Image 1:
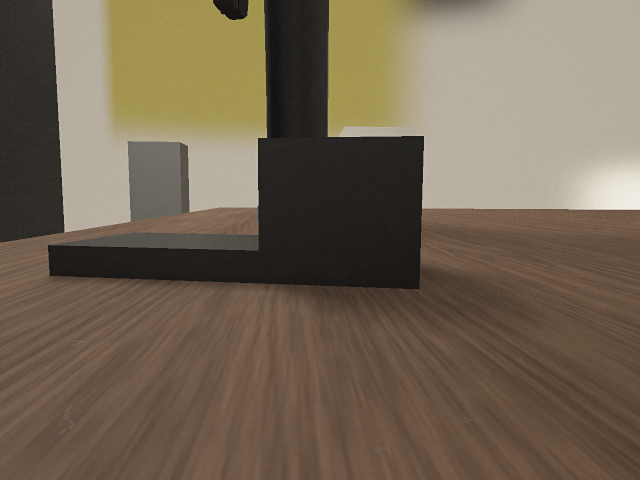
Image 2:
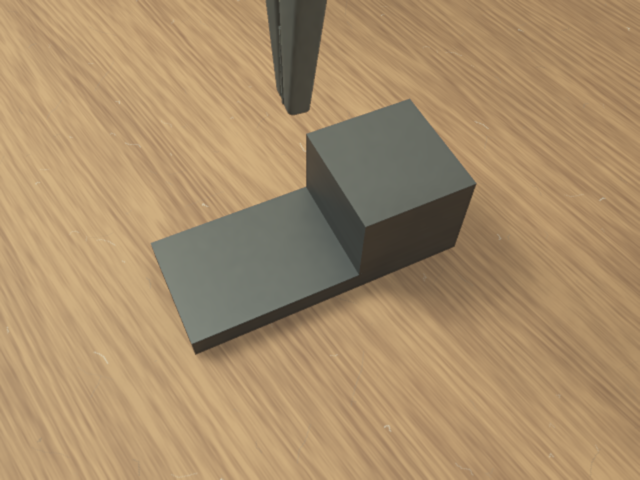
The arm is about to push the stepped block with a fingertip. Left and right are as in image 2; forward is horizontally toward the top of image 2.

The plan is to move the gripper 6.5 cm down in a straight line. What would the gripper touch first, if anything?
Nothing
